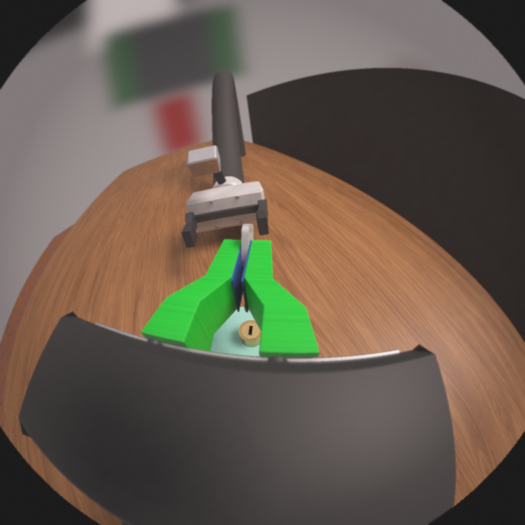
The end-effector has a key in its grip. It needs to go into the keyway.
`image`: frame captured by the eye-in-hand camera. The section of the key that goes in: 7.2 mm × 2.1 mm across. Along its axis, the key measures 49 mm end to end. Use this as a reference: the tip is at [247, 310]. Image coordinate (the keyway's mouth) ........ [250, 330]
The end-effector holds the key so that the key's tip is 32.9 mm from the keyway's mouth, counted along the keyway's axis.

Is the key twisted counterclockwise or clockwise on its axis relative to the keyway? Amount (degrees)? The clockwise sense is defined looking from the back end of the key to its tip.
0°
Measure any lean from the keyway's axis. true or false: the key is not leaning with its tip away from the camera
true
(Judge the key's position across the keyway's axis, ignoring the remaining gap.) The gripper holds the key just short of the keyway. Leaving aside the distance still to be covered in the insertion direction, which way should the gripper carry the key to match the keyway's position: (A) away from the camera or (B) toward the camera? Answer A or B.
A
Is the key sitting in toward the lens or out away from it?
in
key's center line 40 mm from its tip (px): [247, 241]
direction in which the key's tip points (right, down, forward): [-0.03, 0.98, 0.18]
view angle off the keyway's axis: 25°
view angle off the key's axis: 64°
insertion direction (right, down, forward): [0.02, 0.72, 0.69]
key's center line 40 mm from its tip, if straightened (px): [239, 262]
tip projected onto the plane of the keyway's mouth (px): [251, 333]
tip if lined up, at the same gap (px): [246, 306]
